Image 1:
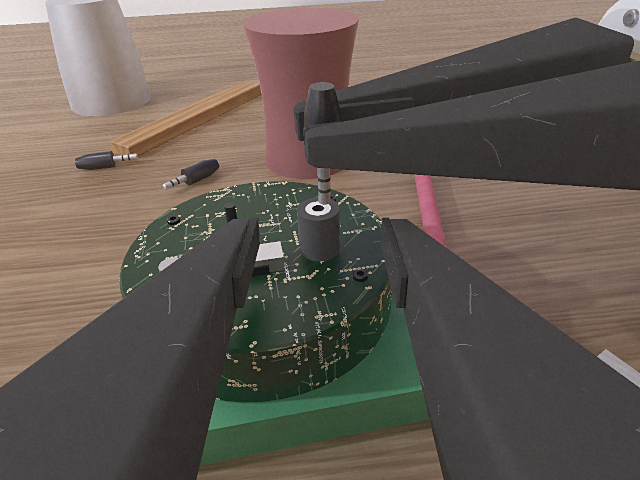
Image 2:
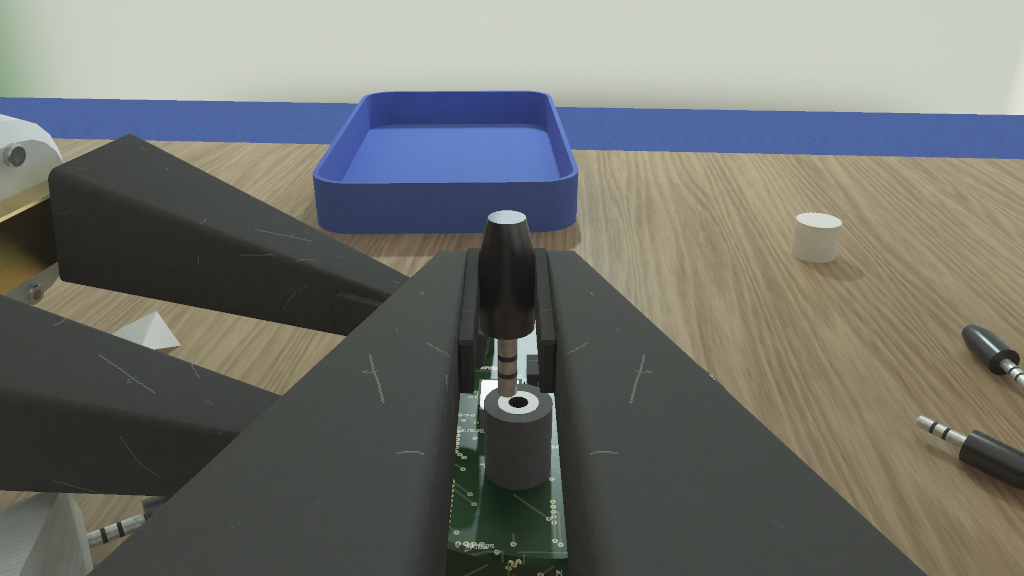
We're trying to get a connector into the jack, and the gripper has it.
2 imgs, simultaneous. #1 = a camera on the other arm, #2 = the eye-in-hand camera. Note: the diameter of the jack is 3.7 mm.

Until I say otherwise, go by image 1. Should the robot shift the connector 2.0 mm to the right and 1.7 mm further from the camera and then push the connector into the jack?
No. That move goes the wrong way. Shift the connector 2.0 mm to the left and 1.7 mm further from the camera. Then slide it straight in.
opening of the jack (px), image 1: x=318, y=208
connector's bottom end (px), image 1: x=324, y=202
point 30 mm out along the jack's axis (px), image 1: x=313, y=111
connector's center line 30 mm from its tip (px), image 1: x=322, y=102
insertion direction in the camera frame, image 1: [0.04, 0.80, 0.59]
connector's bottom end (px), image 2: x=507, y=394
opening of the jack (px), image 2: x=518, y=402
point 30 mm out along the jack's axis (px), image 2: x=519, y=252
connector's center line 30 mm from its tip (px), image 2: x=506, y=240
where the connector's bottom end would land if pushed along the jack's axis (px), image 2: x=507, y=407
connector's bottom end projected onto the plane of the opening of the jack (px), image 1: x=324, y=211
